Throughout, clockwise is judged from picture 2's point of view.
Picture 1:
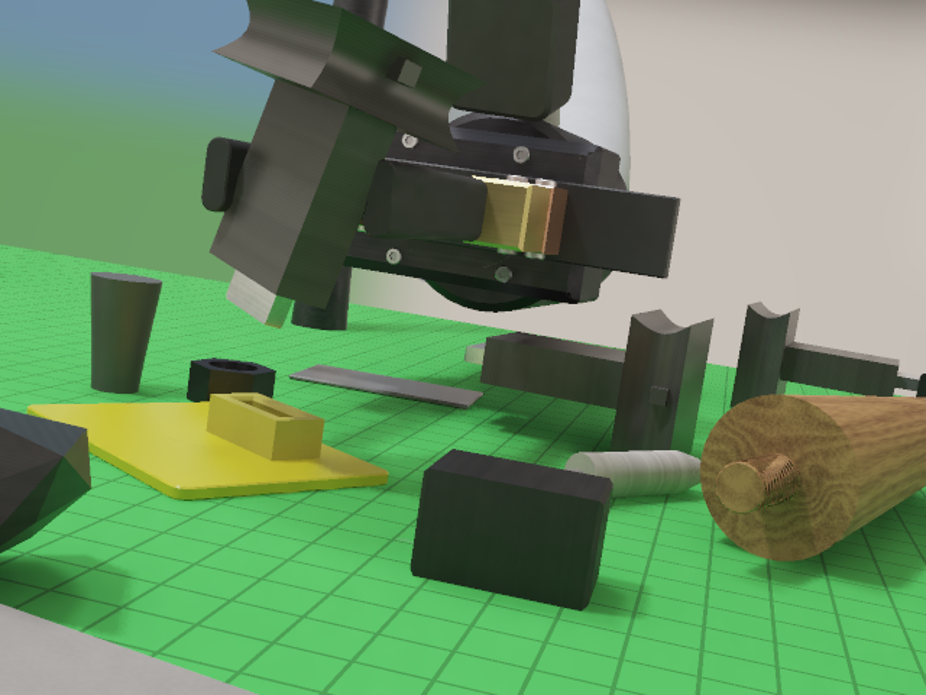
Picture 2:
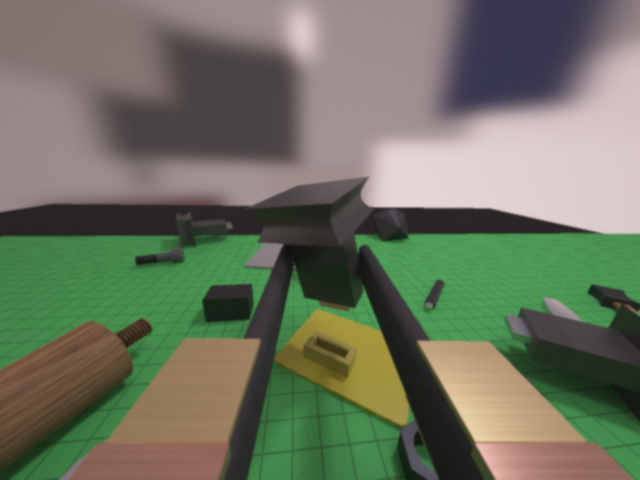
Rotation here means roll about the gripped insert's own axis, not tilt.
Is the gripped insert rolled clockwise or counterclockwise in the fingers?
Clockwise
